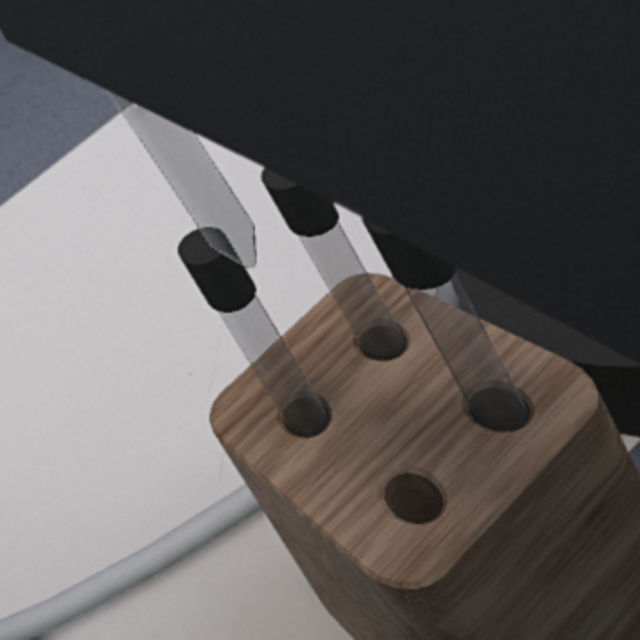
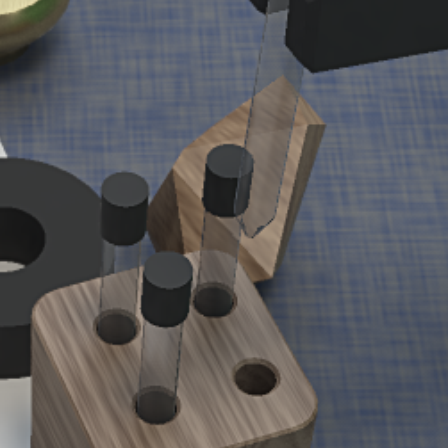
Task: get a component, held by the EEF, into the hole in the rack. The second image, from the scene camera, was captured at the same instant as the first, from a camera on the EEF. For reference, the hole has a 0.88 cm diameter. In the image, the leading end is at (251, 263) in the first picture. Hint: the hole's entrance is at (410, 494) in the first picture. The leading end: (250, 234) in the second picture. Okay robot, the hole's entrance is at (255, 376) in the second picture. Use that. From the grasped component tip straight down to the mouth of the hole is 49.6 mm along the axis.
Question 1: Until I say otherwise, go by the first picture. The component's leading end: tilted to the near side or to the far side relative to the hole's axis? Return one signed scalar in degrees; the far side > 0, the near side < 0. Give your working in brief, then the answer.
If it were straight, the component would be seen about 50° from end-on
It's seen about 48° from end-on
Its tail end leans 50 - 48 = 2° to the near side, so its leading end points to the far side
So: 2
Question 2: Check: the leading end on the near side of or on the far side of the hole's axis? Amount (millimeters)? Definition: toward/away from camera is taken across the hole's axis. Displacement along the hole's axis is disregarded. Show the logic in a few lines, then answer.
The first picture: leading end at (251, 263), hole at (410, 494)
The second picture: leading end at (250, 234), hole at (255, 376)
Let g be the gap along the axis, d the offset away from the first picture's camera, and s the offset to the right in the first picture
s ≈ -3.5 mm
In the first picture it looks 34.0 mm out along the axis: 0.6 g + 0.8 d + 0.01 s = 34.0
In the second picture it looks -5.1 mm across the axis (right is positive): -1.0 d - 0.09 s = -5.1
Solving: g = 49.5 mm, d = 5.4 mm
So: Far side, 5.4 mm
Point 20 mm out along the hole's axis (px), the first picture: (361, 410)
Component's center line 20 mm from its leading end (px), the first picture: (192, 175)
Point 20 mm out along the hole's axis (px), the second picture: (264, 318)
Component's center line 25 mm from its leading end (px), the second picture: (265, 148)
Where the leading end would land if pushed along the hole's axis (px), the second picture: (229, 387)
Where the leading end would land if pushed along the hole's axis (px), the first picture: (374, 472)
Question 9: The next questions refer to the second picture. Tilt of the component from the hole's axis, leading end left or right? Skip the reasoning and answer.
Left
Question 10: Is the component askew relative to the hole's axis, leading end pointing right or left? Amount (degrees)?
Left, 2°
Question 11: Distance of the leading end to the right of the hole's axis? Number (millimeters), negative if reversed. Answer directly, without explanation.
-5.1
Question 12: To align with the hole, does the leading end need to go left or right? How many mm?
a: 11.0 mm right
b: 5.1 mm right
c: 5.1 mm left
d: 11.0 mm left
b
